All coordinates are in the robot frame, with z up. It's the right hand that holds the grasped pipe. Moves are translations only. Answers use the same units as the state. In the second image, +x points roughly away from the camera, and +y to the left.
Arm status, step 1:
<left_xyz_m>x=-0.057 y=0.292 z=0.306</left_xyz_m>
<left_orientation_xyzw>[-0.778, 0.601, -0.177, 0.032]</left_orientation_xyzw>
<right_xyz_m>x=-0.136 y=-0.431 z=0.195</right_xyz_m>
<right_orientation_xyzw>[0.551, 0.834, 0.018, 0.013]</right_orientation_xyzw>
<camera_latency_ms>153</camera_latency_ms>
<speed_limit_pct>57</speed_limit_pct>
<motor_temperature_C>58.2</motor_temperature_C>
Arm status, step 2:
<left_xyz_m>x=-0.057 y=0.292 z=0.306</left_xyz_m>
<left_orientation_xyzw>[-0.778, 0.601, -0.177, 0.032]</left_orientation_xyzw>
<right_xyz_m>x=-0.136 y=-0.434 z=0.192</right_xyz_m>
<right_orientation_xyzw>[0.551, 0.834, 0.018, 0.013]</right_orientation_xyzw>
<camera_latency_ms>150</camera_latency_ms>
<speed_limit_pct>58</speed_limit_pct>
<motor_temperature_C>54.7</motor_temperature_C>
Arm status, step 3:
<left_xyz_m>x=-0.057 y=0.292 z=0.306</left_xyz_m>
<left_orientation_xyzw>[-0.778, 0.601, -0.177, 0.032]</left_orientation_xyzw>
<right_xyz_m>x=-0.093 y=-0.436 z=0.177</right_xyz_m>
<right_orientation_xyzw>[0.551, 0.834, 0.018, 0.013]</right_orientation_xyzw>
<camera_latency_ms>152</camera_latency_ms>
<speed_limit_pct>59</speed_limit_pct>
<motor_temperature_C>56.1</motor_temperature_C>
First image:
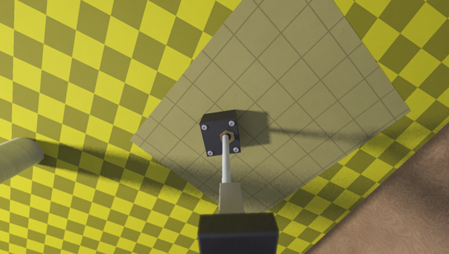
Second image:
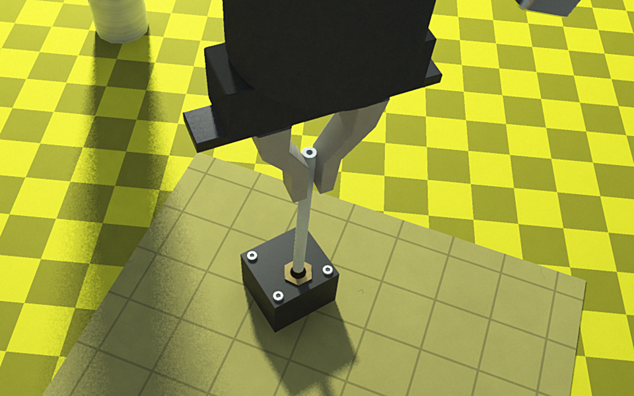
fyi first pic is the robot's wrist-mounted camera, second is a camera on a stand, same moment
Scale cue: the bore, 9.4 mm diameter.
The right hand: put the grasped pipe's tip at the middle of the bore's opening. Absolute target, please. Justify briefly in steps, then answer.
Now at x=-0.093 y=-0.436 z=0.177
Move by x=-0.002 y=0.000 z=-0.002
x: -0.093 - 0.002 = -0.095
y: -0.436 + 0.000 = -0.436
z: 0.177 - 0.002 = 0.175
Final answer: x=-0.095 y=-0.436 z=0.175
